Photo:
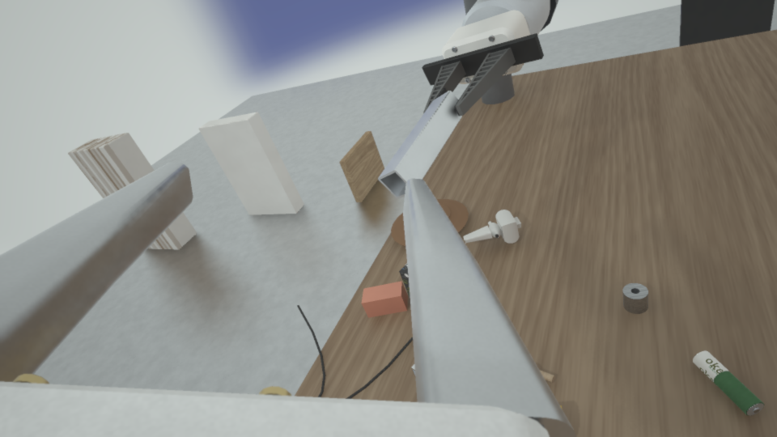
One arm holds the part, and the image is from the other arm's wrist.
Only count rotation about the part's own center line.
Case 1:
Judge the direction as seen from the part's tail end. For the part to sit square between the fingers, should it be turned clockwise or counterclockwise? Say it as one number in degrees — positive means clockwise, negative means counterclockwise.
-17
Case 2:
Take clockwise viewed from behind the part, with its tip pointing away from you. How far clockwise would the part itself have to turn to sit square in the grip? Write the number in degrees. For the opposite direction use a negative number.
-17
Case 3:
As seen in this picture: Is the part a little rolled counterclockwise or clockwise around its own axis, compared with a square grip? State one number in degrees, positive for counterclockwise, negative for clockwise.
17
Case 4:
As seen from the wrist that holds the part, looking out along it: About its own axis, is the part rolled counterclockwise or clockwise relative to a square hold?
clockwise
